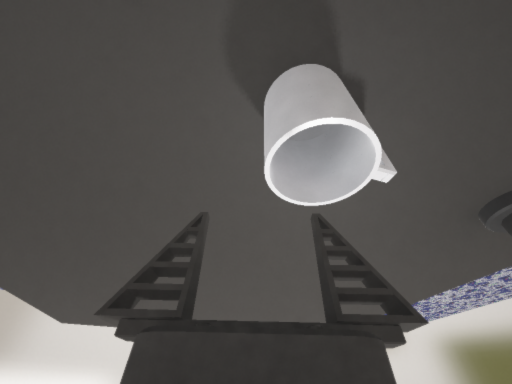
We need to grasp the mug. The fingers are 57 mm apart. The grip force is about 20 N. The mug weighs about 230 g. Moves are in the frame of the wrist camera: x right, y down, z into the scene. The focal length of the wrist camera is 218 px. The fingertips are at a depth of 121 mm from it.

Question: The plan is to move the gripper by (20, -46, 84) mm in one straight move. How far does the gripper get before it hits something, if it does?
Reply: About 85 mm

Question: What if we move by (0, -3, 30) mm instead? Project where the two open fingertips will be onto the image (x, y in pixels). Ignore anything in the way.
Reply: (218, 206) and (300, 207)

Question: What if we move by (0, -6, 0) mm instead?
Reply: (208, 203) and (311, 205)
